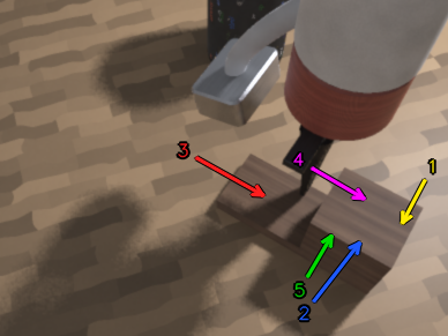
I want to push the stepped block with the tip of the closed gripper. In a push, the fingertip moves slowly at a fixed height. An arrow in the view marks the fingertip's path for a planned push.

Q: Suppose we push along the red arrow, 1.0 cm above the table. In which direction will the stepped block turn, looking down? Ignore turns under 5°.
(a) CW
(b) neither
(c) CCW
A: b
